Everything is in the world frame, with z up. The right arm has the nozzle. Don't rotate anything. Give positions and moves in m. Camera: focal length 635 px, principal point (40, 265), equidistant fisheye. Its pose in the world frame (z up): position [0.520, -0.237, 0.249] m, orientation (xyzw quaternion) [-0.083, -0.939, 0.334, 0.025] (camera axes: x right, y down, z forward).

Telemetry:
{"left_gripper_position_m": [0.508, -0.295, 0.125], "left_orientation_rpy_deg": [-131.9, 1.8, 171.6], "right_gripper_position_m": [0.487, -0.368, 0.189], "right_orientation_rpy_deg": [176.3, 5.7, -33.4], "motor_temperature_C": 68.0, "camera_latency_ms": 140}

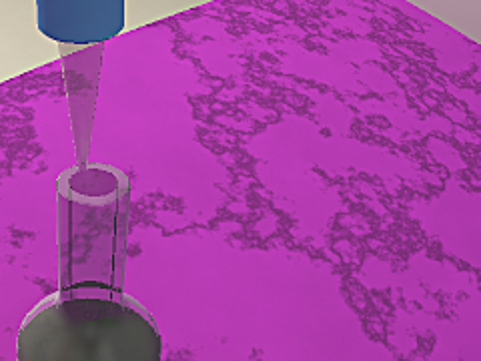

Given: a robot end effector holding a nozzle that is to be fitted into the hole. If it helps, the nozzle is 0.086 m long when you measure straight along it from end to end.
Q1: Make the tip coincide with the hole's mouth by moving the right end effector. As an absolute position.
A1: [0.485, -0.362, 0.190]
